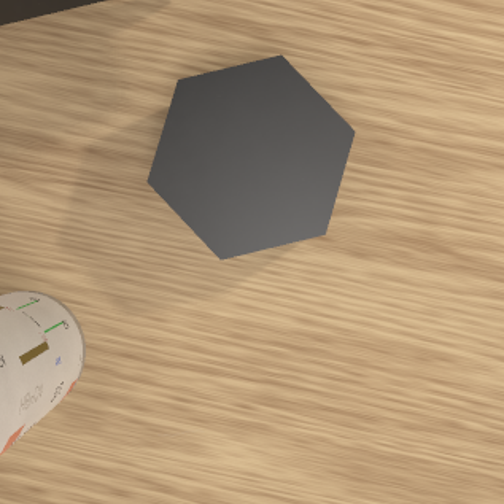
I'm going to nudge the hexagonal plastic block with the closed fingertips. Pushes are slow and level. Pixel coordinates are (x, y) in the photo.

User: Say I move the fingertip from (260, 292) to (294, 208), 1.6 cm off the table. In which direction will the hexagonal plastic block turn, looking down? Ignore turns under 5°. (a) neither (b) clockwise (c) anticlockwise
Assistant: c
